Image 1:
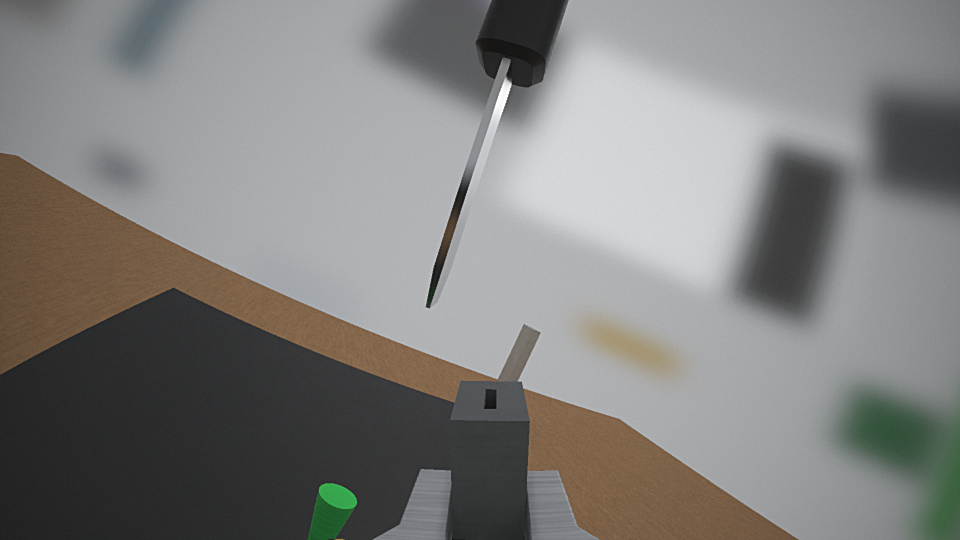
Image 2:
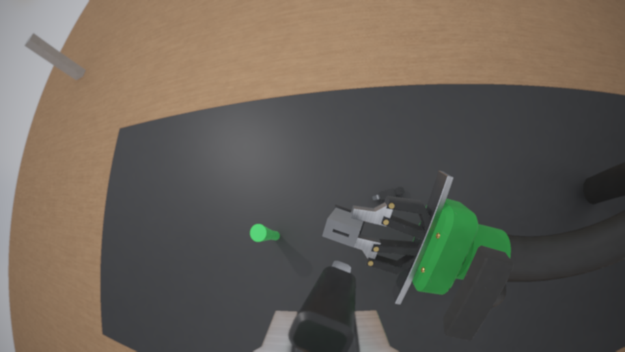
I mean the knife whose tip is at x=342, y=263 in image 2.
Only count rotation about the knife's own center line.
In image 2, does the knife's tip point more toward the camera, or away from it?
Away
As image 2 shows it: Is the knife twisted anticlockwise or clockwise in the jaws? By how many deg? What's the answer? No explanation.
22° clockwise
